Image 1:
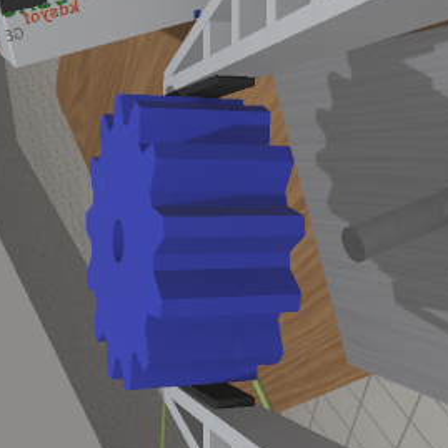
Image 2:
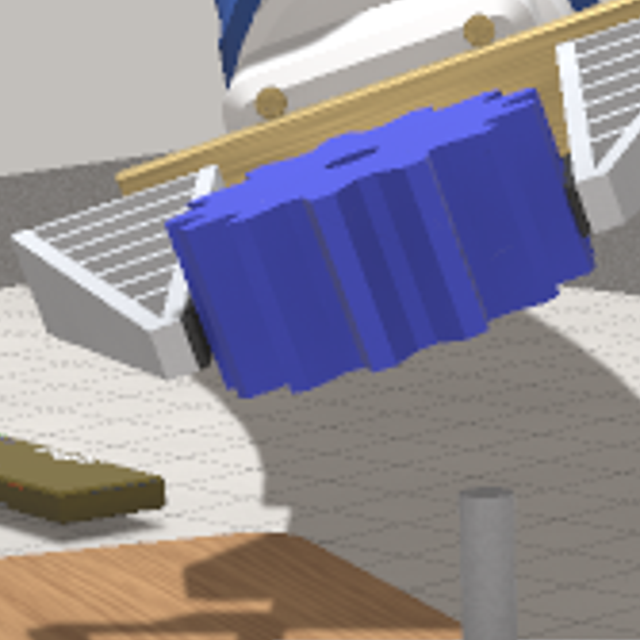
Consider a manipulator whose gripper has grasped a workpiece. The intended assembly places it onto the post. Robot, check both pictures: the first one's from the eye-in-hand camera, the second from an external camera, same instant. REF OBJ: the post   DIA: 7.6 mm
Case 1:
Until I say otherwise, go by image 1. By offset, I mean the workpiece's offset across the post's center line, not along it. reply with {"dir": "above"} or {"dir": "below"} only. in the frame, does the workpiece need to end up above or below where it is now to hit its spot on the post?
{"dir": "below"}
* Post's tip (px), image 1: (352, 244)
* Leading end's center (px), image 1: (239, 239)
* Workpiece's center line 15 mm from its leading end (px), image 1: (163, 240)
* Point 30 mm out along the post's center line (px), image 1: (221, 297)
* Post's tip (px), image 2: (486, 492)
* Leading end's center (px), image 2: (412, 323)
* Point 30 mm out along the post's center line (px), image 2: (480, 272)
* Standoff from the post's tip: 23 mm
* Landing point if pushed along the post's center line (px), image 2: (417, 493)
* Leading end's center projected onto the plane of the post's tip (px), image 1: (340, 201)
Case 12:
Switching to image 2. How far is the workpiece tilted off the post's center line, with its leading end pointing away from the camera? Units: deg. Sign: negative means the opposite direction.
1.0
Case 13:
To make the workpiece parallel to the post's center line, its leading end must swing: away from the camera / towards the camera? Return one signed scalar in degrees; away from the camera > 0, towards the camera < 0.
-1.0
